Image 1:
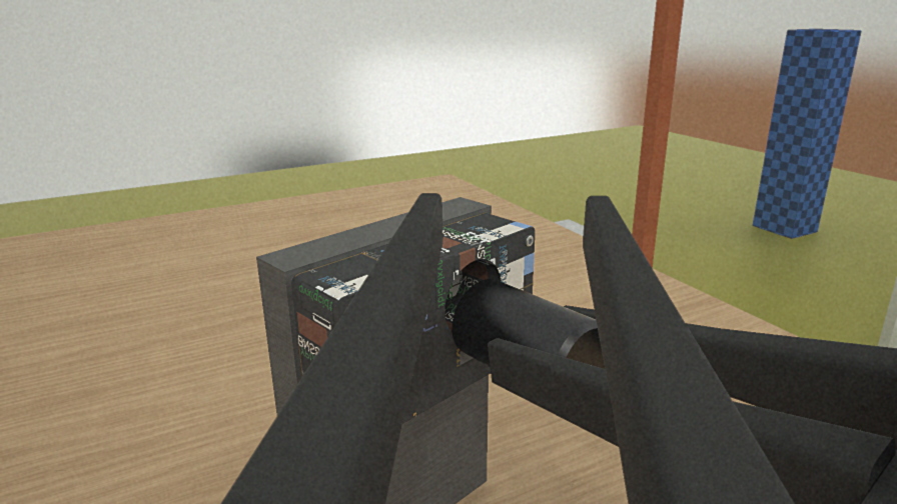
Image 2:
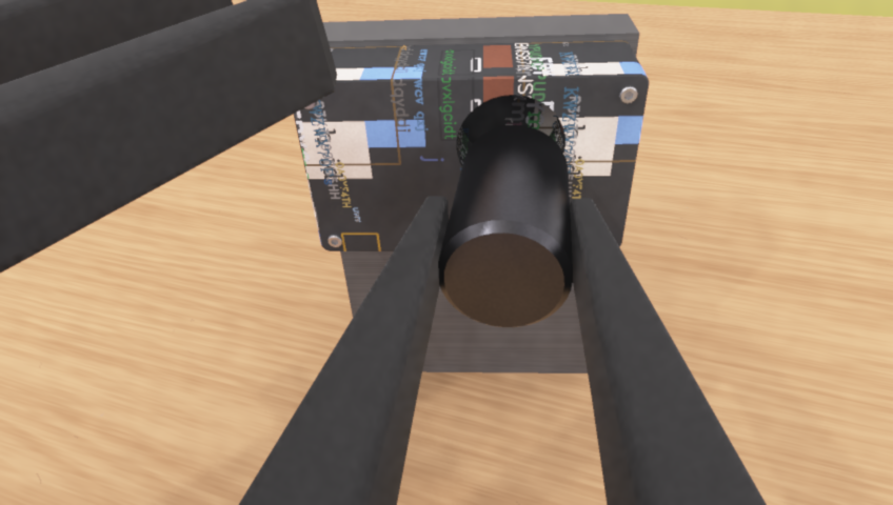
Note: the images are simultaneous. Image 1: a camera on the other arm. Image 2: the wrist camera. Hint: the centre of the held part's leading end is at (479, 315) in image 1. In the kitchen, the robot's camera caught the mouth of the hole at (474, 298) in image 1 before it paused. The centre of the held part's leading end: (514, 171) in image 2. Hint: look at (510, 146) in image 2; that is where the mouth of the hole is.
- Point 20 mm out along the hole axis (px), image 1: (513, 314)
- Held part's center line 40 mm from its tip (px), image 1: (555, 351)
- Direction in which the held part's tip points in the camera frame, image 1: [-0.63, -0.24, 0.74]
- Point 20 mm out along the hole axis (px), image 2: (513, 181)
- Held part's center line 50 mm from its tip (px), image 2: (504, 271)
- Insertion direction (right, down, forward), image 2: [0.05, -0.61, 0.79]
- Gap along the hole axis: 1 mm
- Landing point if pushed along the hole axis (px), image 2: (514, 168)
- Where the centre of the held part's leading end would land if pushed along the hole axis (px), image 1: (476, 314)
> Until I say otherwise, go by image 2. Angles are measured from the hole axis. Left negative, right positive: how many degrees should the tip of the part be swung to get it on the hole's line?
-4.9°
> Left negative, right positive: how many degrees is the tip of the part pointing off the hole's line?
4.9°
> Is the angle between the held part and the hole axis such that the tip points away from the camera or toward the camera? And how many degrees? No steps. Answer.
Away, 2.8 deg
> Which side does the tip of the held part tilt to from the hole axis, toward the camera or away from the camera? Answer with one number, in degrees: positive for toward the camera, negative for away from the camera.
-2.8
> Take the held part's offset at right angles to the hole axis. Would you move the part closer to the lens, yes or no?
Yes
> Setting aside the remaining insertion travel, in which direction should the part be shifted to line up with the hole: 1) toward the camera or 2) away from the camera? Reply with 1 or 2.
1
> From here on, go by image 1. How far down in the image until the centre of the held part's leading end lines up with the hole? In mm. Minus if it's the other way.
-5
